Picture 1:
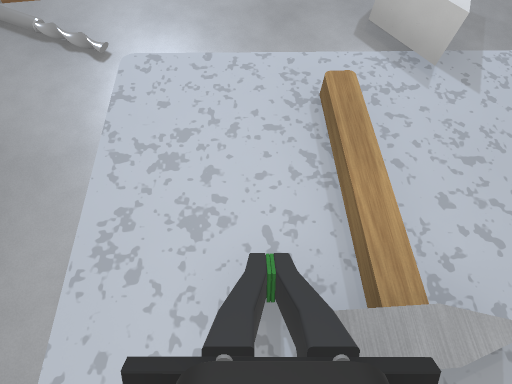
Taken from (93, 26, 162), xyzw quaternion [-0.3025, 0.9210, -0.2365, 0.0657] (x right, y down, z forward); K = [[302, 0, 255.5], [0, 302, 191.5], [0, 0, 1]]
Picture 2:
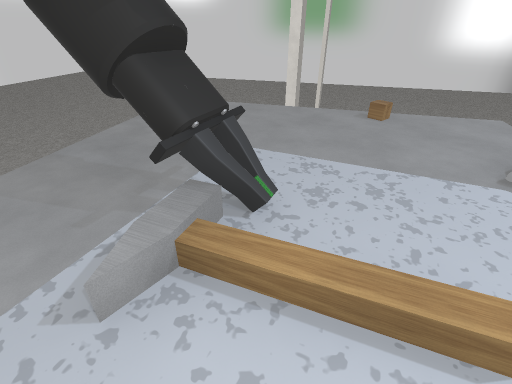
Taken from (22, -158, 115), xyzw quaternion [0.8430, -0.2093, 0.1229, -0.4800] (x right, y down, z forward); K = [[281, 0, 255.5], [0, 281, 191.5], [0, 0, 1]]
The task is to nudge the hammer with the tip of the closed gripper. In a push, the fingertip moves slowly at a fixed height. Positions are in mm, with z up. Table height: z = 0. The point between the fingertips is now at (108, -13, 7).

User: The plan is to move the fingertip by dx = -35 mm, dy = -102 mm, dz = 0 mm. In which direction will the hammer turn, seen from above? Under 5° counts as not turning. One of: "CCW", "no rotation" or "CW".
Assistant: CW

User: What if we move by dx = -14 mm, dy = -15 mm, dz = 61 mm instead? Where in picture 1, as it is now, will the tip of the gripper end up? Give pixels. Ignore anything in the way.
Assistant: (338, 210)
